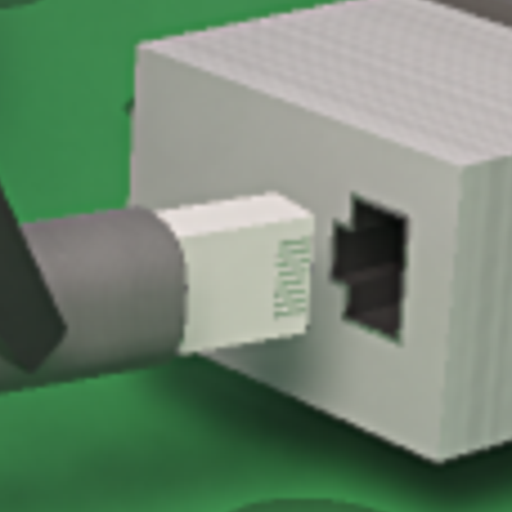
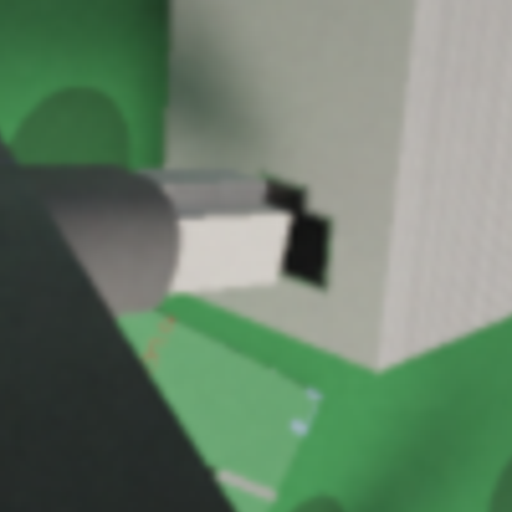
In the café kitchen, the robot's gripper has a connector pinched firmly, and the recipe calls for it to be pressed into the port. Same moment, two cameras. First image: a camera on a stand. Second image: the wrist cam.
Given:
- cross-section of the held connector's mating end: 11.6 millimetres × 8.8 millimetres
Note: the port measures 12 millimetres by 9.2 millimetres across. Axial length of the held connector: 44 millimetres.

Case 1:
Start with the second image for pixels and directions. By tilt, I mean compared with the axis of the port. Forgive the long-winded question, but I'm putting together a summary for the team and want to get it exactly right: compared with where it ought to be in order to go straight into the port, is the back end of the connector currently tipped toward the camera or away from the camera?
Toward

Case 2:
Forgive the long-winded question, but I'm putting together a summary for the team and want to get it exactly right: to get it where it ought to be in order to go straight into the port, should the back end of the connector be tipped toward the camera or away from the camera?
Away

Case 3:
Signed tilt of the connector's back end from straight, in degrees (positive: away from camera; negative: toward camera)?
-5°

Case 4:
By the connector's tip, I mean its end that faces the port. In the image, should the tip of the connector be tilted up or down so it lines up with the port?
up

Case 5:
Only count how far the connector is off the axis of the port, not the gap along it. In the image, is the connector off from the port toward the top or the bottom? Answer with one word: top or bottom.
top

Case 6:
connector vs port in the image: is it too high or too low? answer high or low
high

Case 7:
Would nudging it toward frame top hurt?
Yes

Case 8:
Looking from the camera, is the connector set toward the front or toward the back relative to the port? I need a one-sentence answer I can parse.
It is set toward the front.
